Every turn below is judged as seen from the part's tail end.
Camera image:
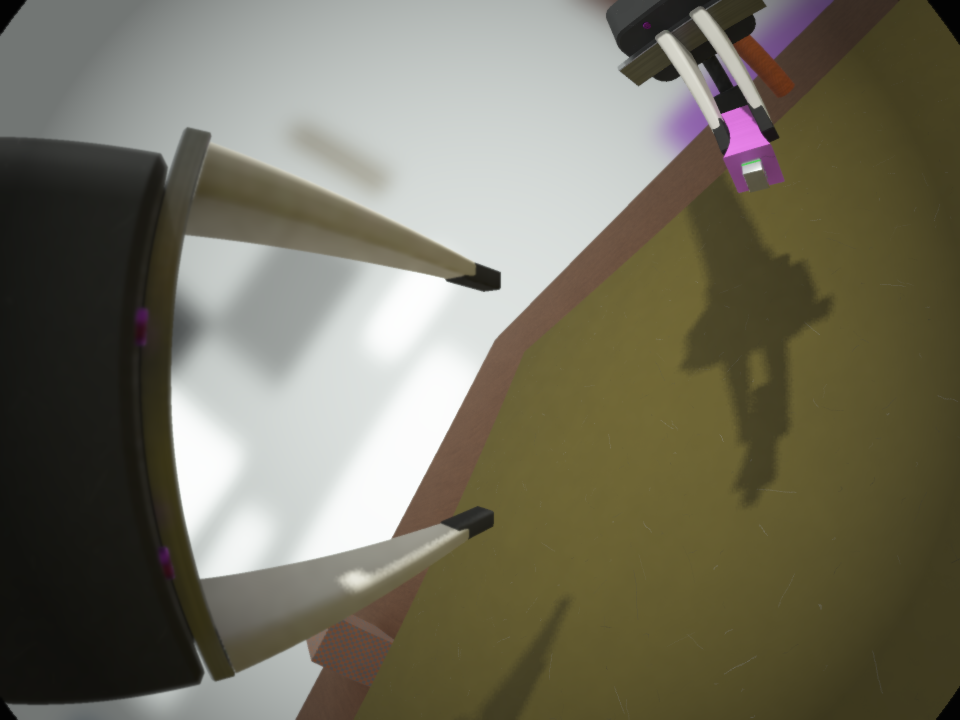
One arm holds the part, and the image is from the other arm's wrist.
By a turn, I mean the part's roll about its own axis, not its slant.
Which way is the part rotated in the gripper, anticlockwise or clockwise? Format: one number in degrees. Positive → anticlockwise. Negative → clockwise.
7

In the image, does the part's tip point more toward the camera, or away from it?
toward
